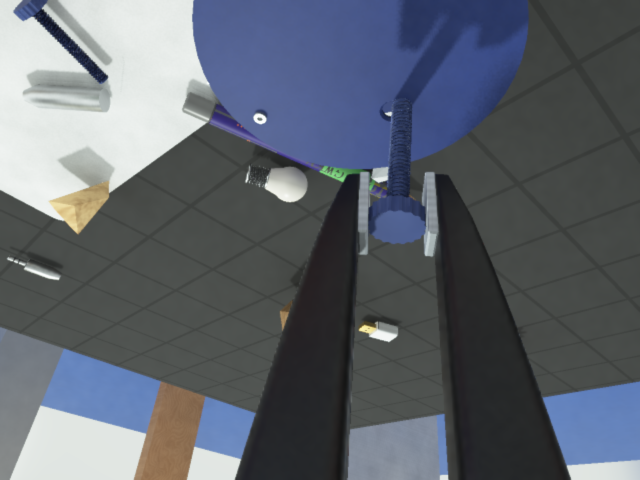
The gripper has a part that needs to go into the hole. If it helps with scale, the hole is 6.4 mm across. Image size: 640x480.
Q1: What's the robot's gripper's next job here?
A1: Tilt the part's back end 2.5 degrees to the right, pivoting on its tip. Move the part 0.0026 m to the left and 0.0025 m further from the camera. Then push it straight in.
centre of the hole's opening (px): x=393, y=111
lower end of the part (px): x=402, y=105
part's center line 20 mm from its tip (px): x=399, y=156
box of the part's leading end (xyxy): [392, 97, 412, 112]
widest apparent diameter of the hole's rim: 22 px
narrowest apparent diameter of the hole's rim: 17 px
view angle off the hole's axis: 40.3 degrees
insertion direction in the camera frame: [0.08, -0.80, 0.59]
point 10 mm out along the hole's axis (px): x=393, y=134

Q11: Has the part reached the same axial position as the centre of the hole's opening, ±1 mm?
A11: yes
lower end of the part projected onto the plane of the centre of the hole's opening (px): x=402, y=104
